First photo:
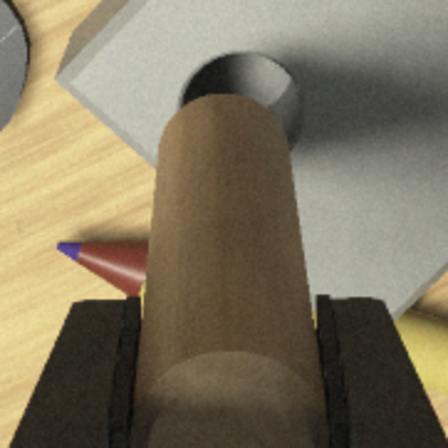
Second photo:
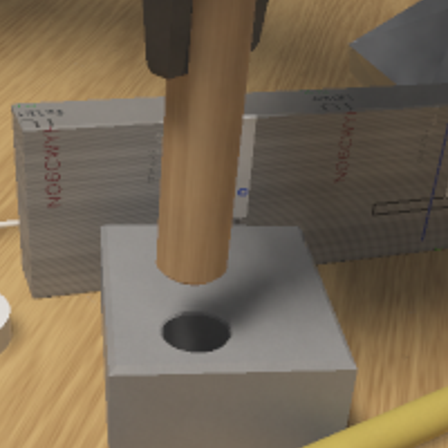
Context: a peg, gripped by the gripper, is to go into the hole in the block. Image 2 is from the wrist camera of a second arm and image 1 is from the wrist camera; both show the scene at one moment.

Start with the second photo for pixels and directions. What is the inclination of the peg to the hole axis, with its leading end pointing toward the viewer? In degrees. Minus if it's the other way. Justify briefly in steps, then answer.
Leading end at x=191, y=269
50 mm back along its center line: x=209, y=43
If it were straight, that would be at x=204, y=43
The difference has a component of 0.4 px toward the viewer
At about 1.72 px/mm, that's 0.4 / 1.72 = 0.2 mm
Its rear end leans asin(0.2 / 50) = 0° that way
Answer: 0
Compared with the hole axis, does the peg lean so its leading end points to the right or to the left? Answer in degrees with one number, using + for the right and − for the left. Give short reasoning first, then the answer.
Leading end at x=191, y=269
50 mm back along its center line: x=209, y=43
If it were straight, that would be at x=204, y=43
The difference has a component of 4.8 px to the right
At about 5.31 px/mm, that's 4.8 / 5.31 = 0.9 mm
Its rear end leans asin(0.9 / 50) = 1° that way, so its leading end points to the left
Answer: -1
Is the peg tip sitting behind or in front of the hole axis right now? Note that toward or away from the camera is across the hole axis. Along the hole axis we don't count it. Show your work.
The second photo: leading end at x=191, y=269, hole at x=195, y=331
The first photo: leading end at x=223, y=152, hole at x=241, y=112
Let g be the gap along the axis, d the offset away from the second photo's camera, and s the offset to the right in the second photo
s ≈ -1.9 mm
In the second photo it looks 13.5 mm out along the axis: 0.82 g + 0.57 d = 13.5
In the first photo it looks -2.3 mm across the axis (right is positive): 0.81 d + 0.59 s = -2.3
Solving: g = 17.5 mm, d = -1.5 mm
Answer: In front
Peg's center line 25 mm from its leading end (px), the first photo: x=225, y=234
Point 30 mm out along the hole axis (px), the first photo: x=244, y=193
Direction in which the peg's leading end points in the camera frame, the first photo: [-0.01, -0.25, 0.97]
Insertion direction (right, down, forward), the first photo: [0.00, -0.23, 0.97]
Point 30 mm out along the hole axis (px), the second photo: x=203, y=217
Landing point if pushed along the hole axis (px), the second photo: x=187, y=334
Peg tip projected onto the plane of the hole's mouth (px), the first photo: x=223, y=108
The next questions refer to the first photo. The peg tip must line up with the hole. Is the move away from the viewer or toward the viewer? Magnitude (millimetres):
0.6 mm away
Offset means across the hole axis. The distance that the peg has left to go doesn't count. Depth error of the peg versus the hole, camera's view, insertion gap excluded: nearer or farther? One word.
nearer
